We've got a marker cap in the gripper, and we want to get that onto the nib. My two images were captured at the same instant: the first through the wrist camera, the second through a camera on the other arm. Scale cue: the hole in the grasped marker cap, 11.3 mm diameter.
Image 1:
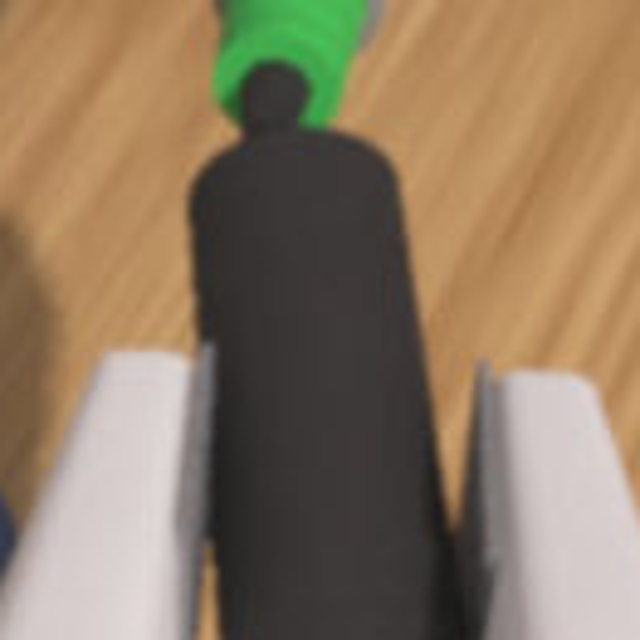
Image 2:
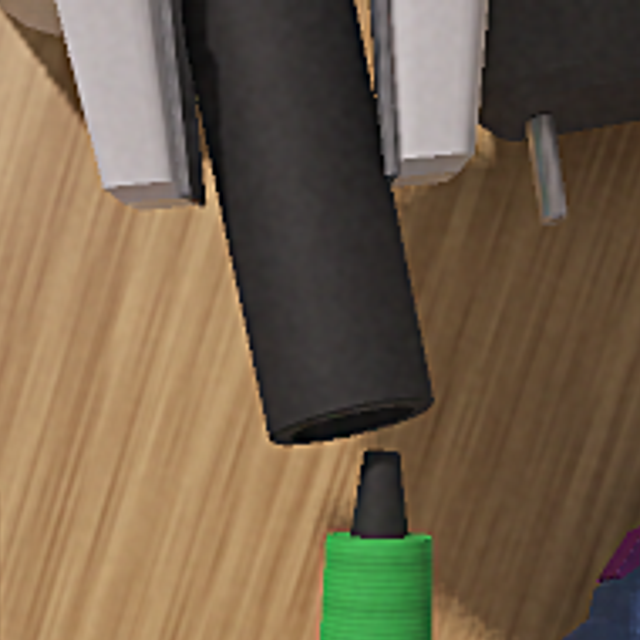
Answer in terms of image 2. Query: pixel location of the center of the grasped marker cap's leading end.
(351, 424)
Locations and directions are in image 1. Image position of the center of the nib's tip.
(260, 151)
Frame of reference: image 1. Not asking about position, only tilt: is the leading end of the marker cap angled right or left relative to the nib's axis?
left
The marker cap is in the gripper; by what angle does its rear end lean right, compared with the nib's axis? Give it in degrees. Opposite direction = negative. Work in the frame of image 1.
+14
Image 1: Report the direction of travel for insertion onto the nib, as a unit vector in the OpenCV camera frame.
[0.16, -0.73, 0.67]
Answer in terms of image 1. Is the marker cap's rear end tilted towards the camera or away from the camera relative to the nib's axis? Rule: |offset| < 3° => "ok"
away
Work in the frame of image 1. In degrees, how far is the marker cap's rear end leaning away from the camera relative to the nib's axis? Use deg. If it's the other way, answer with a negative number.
+8
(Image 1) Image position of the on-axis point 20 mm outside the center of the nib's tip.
(213, 349)
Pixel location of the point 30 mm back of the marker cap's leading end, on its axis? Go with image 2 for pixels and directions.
(280, 74)
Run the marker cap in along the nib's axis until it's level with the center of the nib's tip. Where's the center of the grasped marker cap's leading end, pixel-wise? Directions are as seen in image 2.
(351, 450)
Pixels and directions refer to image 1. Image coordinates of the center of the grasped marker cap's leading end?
(293, 196)
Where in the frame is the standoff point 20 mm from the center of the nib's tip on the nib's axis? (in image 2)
(388, 202)
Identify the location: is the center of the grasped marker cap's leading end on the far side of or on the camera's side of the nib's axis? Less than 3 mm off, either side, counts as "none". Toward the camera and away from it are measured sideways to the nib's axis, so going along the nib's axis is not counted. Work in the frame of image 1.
none
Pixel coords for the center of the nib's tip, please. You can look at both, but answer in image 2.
(381, 451)
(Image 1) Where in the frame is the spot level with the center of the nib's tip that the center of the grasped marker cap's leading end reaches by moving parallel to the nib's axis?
(297, 176)
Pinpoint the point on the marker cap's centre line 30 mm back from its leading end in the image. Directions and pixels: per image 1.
(334, 573)
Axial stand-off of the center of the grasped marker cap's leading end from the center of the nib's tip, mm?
2 mm
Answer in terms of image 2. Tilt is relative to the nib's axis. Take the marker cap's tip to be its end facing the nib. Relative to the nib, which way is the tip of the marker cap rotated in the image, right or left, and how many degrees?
Right, 13 degrees
